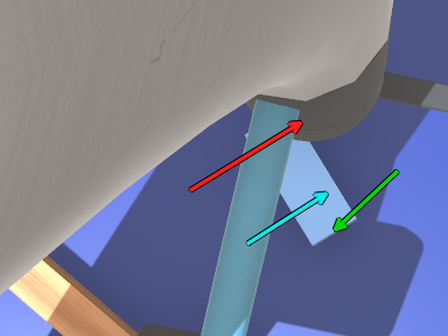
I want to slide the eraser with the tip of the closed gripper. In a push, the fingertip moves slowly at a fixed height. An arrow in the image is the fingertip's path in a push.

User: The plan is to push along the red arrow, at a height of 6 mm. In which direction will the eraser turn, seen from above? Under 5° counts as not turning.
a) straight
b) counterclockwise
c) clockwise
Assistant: c
